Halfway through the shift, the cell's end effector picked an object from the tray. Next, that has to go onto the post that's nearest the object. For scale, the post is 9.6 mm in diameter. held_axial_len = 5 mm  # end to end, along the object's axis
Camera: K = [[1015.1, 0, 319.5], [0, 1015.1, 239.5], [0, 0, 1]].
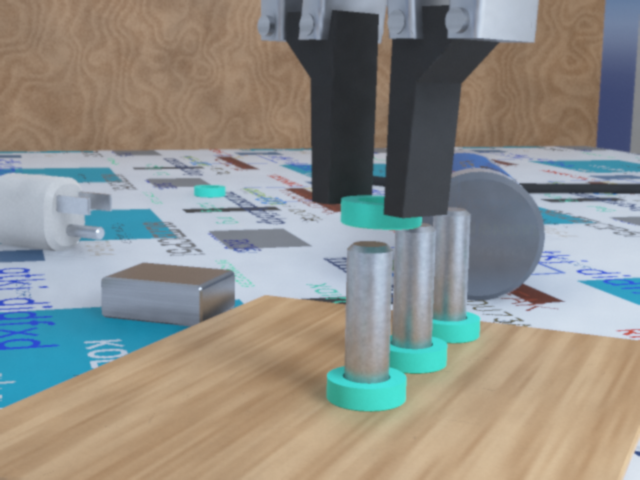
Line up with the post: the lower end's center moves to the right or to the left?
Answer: Left
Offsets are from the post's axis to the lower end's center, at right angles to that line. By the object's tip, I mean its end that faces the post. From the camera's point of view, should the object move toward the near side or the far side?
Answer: Toward the near side.
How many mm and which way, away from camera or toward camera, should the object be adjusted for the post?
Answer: 1.9 mm toward the camera.
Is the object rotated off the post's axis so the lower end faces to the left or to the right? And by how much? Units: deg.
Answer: Left, 1 degree
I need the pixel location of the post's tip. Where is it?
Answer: (369, 243)
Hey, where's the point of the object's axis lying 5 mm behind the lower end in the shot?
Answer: (381, 200)
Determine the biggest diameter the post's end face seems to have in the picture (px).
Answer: 35 px
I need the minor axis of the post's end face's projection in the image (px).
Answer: 6 px
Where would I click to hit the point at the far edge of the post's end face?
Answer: (370, 240)
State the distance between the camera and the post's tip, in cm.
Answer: 21.2 cm
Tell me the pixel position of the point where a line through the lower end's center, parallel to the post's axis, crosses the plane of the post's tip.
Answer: (380, 242)
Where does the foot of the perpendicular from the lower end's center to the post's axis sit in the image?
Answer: (370, 225)
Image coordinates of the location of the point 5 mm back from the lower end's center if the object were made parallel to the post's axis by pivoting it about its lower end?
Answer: (381, 200)
